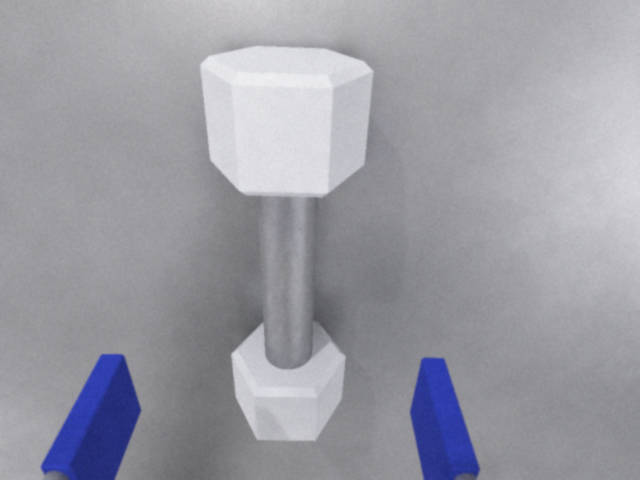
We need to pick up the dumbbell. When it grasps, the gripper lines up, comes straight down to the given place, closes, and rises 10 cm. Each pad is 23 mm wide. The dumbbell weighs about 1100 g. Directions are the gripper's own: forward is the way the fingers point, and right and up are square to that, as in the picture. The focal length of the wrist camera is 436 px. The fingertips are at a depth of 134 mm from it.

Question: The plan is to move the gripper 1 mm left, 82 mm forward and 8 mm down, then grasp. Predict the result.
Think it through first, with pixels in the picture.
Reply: Open fingertips: (196, 251) and (378, 254)
Their height above the table: 11 mm
Way in: clear.
The fingers overlap it by 26 mm from their tips.
Width at the pads: 24 mm
Once gripped, the pads press on it head-on.
Weight: about 1100 g
Center of mass: (288, 272), 1 mm horizontally from the middle of where it's gripped
The pads can hold that.
Answer: It's held firmly, and lifts cleanly.

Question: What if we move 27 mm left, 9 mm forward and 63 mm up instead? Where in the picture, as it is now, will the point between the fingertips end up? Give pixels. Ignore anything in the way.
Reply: (159, 182)

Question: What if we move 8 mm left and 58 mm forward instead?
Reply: (267, 270)

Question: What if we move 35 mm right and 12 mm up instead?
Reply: (393, 359)

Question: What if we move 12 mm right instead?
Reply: (315, 385)

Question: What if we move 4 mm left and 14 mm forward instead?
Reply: (267, 350)

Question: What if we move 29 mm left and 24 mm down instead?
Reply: (189, 431)

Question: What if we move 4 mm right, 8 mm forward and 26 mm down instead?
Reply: (289, 414)
